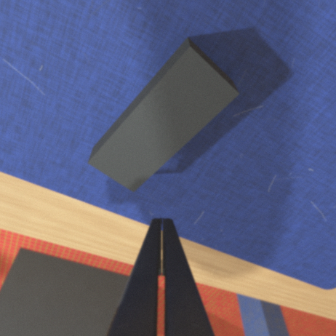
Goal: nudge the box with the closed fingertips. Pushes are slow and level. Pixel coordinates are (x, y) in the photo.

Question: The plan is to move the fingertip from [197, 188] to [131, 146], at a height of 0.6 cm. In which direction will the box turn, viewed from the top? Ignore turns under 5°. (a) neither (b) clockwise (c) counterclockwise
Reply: b
